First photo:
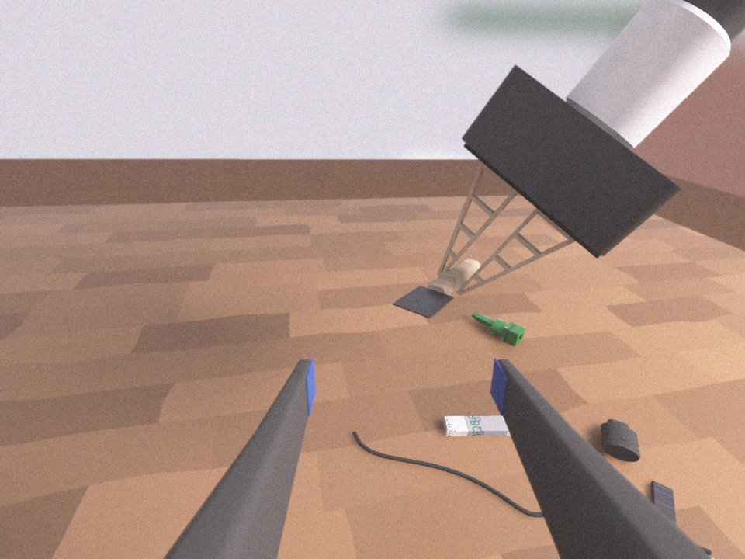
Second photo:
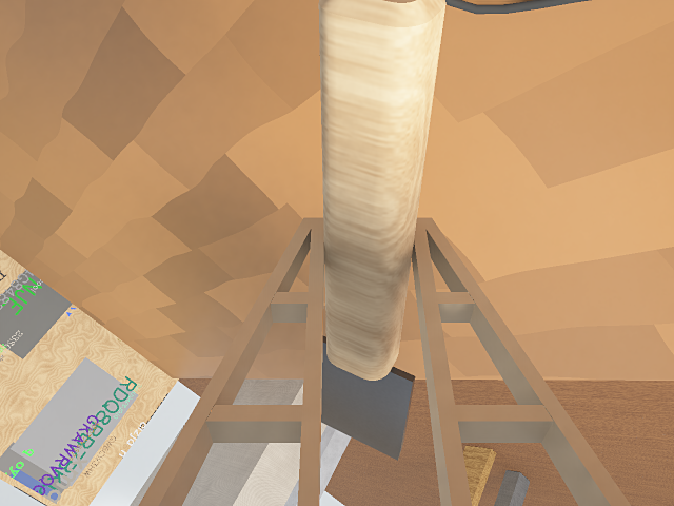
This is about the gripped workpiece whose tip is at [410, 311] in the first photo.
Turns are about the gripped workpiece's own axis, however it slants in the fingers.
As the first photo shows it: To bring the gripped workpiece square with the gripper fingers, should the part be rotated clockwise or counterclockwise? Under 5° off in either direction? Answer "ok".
Clockwise
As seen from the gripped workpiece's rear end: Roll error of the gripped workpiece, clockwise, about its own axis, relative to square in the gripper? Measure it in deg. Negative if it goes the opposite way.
28
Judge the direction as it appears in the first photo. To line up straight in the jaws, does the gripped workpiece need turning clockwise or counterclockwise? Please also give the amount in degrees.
Clockwise, 28°
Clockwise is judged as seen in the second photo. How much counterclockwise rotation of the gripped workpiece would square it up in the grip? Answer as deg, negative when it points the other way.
28
